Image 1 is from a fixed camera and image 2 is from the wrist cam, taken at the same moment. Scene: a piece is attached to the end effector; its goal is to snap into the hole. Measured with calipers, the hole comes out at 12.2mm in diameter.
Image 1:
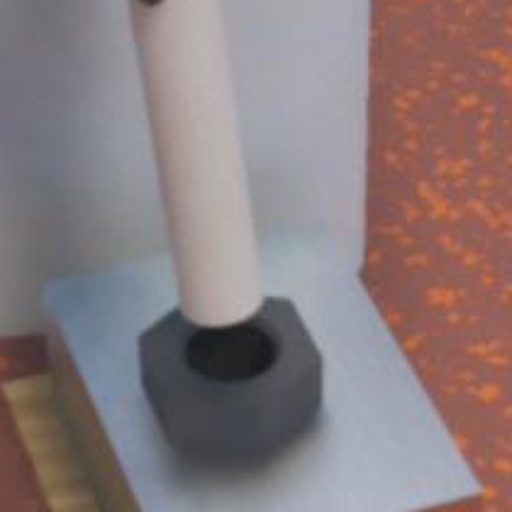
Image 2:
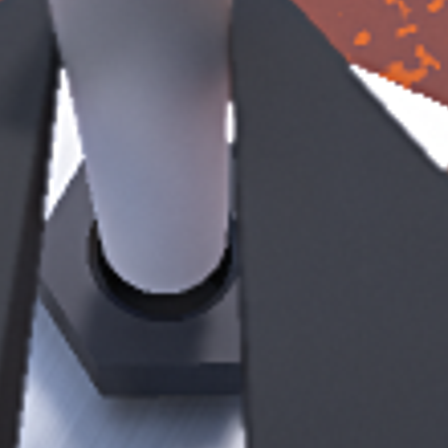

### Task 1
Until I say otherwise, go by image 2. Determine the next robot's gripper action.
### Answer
Tilt the piece's top 9 degrees away from the camera, pivoting on its tip. Move the piece 1.2 mm away from the camera. Then push it straight in.

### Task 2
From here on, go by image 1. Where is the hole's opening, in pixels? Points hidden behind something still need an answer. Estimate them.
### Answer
[229, 346]

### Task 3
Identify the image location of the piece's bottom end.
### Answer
[221, 300]

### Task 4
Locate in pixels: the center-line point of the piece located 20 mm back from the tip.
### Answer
[200, 169]

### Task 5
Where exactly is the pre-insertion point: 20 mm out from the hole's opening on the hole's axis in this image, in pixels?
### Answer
[226, 228]

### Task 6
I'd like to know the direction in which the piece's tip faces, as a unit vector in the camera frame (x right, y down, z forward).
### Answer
[0.12, 0.77, 0.63]

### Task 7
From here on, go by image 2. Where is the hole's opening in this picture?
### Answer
[164, 249]

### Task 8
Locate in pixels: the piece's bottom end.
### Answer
[163, 231]

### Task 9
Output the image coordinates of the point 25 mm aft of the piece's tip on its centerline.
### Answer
[156, 157]

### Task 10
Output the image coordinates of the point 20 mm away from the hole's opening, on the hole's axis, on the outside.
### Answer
[160, 159]

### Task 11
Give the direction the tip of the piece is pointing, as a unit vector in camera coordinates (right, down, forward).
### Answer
[0.12, 0.34, 0.93]

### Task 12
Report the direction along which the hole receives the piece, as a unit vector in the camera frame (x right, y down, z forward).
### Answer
[0.11, 0.48, 0.87]

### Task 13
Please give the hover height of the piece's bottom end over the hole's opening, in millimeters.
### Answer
7.3

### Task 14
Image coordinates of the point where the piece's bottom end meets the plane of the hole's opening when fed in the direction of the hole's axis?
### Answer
[164, 261]

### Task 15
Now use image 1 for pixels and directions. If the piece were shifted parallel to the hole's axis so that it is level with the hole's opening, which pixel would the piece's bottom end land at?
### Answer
[222, 342]
